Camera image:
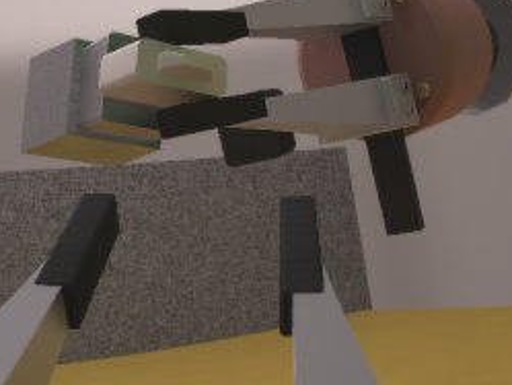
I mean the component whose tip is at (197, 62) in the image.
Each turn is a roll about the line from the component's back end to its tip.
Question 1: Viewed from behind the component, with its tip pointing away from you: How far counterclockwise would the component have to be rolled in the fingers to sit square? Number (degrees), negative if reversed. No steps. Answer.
-19
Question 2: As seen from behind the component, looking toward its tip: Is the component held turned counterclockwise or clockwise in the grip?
counterclockwise
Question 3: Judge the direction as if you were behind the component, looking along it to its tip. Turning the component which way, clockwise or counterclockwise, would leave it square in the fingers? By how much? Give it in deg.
clockwise, 19 deg
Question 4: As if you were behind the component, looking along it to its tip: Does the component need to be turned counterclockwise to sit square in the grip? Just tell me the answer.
no
